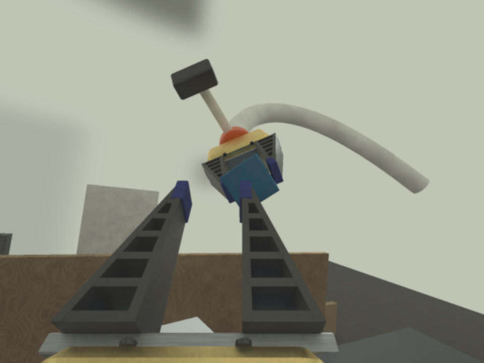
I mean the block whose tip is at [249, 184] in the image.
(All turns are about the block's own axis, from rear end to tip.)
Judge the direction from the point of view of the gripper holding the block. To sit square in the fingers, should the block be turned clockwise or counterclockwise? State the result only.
counterclockwise
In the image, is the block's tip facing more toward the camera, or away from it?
toward
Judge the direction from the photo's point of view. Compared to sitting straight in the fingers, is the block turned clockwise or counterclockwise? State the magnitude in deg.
11° counterclockwise
